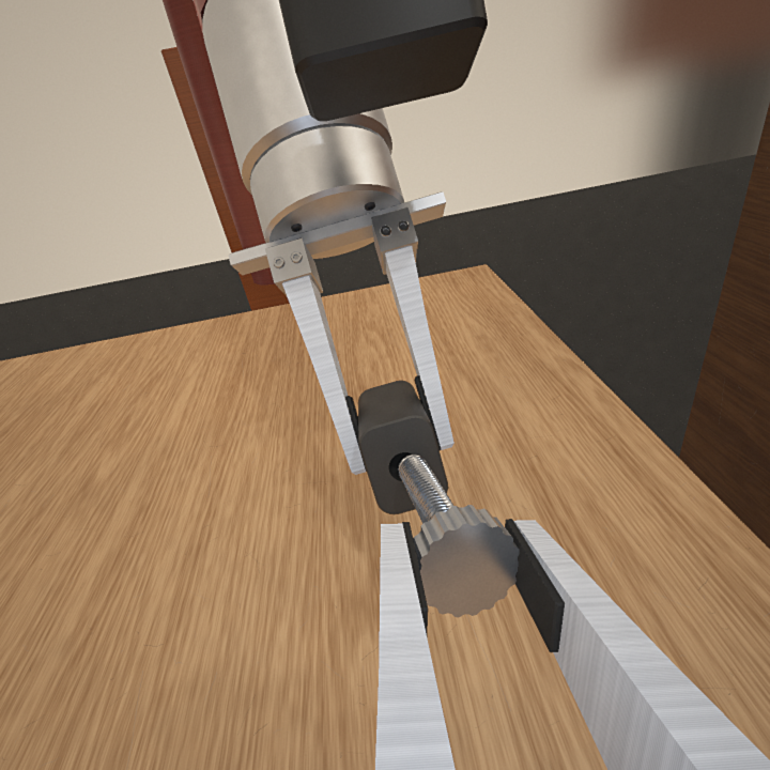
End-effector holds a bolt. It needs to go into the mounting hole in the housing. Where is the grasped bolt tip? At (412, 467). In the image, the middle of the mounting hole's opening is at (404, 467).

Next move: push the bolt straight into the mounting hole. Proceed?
Not yet. Tilt the bolt's tail end 6° to the left, pivoting on its tip. Move the bolt 3.0 mm to the left and 0.9 mm nearer to the camera. Then slide it straight in.

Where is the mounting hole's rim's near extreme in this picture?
(400, 452)

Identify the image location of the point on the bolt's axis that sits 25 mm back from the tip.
(429, 498)

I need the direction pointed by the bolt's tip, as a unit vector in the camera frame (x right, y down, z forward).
[-0.18, -0.25, 0.95]

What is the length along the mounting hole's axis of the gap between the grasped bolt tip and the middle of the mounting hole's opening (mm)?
0.8

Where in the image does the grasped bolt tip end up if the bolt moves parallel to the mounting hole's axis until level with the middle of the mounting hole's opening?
(412, 467)

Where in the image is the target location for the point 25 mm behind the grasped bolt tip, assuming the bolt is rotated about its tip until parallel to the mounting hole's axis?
(421, 498)
